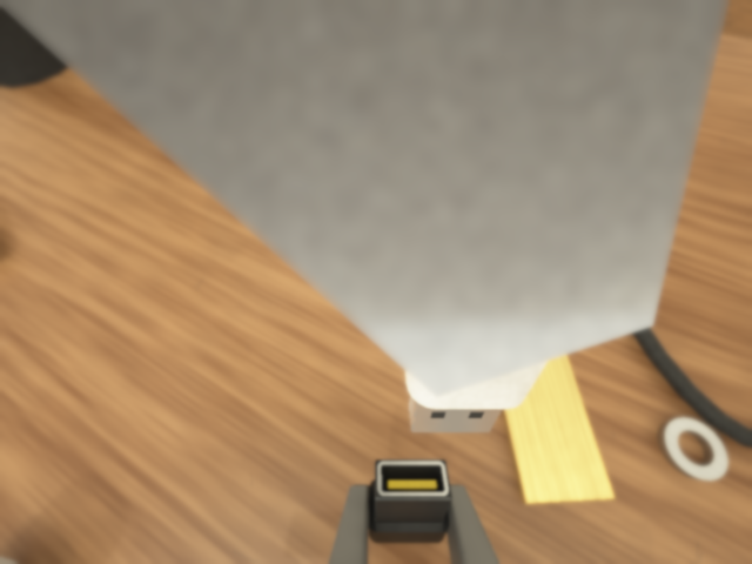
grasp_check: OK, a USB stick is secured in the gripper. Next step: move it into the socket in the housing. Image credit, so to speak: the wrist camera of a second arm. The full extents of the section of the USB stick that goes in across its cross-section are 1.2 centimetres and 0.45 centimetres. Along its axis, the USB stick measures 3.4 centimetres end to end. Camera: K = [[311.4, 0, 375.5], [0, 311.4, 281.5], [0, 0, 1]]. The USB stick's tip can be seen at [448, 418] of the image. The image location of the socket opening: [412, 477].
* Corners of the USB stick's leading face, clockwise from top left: [408, 404], [482, 404], [490, 432], [410, 432]
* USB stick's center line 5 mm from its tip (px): [453, 402]
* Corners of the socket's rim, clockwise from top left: [380, 464], [441, 464], [445, 492], [381, 492]
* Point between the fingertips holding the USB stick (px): [500, 304]
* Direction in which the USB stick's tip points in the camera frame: [0.00, 0.75, 0.66]
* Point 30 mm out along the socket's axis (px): [426, 390]
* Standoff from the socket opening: 0.0229 m
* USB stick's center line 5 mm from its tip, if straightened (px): [452, 400]
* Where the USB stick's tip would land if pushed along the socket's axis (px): [432, 478]
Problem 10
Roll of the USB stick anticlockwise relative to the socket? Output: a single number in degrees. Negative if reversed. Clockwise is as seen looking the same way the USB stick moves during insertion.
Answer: 0
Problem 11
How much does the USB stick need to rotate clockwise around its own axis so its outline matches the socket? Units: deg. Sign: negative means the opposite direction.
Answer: 0
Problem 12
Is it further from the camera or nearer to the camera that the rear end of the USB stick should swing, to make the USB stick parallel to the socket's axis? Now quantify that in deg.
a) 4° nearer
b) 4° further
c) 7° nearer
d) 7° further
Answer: b
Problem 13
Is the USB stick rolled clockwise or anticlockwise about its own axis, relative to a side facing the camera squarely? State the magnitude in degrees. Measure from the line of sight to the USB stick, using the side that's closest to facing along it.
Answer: 26° anticlockwise
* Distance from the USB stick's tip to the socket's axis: 0.0040 m
